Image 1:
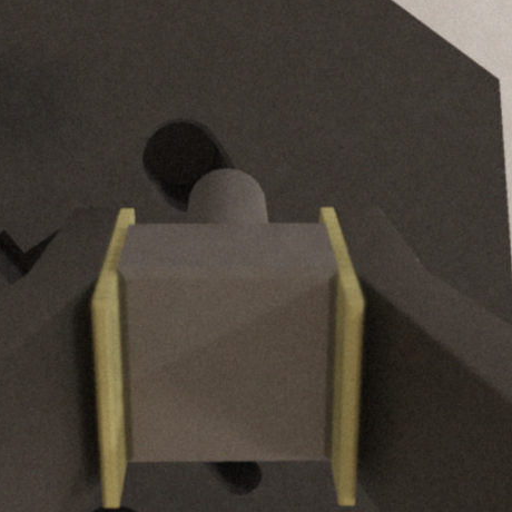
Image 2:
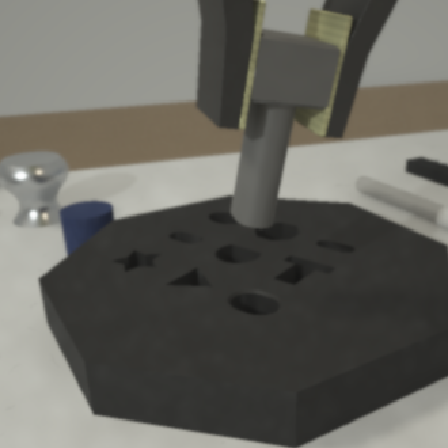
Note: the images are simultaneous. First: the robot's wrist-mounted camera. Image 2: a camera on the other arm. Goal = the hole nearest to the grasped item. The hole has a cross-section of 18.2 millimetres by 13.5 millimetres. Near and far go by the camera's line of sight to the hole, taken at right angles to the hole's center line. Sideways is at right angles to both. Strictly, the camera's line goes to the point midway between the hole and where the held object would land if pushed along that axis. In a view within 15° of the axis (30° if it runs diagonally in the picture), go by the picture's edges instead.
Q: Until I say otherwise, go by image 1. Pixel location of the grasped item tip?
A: (227, 220)
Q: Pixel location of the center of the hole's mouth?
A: (187, 170)
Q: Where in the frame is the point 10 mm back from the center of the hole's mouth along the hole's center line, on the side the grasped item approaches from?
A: (196, 187)
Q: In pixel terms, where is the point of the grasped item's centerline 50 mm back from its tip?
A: (228, 349)
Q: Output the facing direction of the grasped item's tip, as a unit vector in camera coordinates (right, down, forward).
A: [-0.02, -0.37, 0.93]
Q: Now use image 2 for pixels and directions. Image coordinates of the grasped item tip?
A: (251, 217)
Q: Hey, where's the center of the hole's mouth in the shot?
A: (254, 301)
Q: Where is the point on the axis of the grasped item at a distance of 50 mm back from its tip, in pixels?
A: (281, 56)
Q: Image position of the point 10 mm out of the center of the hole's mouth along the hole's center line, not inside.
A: (254, 276)
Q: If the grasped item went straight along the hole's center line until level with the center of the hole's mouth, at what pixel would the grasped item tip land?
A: (253, 305)
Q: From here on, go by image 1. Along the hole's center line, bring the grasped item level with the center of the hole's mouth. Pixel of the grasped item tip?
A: (194, 157)
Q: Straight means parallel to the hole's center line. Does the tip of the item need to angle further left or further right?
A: Further left
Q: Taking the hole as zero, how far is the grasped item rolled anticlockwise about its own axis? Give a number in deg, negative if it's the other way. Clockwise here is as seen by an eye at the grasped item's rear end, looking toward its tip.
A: -33
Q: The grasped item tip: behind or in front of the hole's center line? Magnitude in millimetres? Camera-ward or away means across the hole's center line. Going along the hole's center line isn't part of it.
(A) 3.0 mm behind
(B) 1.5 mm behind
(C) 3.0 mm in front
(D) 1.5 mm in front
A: D
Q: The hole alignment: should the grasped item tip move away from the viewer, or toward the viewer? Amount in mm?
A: Away, 1.5 mm
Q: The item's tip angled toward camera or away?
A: away
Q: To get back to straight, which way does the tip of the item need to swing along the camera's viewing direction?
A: Toward the camera
